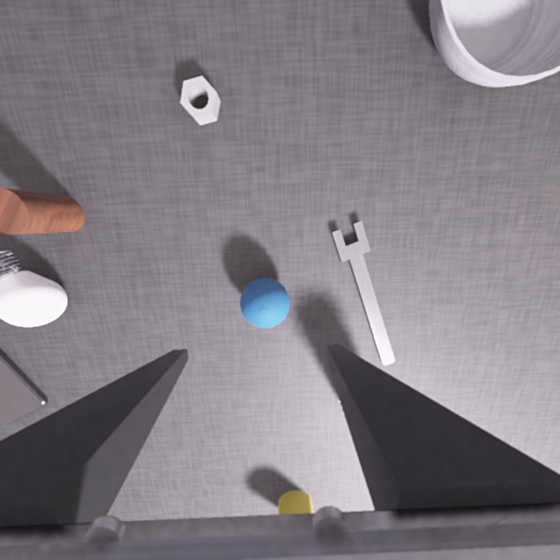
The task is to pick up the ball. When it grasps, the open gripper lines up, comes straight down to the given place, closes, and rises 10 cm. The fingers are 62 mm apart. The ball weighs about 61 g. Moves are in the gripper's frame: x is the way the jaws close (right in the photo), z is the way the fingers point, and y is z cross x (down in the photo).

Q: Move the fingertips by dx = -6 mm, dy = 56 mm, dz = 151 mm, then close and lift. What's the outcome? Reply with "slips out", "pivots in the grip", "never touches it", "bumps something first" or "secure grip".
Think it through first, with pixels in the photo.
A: Open fingertips: [238, 323] and [291, 321]
Their height above the table: 35 mm
Way in: clear.
The fingers overlap it by 15 mm from their tips.
They meet a corner or a slope.
That's too steep for friction to hold.
Answer: slips out

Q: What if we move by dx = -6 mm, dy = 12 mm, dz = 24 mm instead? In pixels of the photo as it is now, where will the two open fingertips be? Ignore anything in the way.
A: [196, 348] and [305, 344]

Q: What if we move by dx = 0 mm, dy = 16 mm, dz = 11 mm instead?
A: [200, 367] and [319, 363]
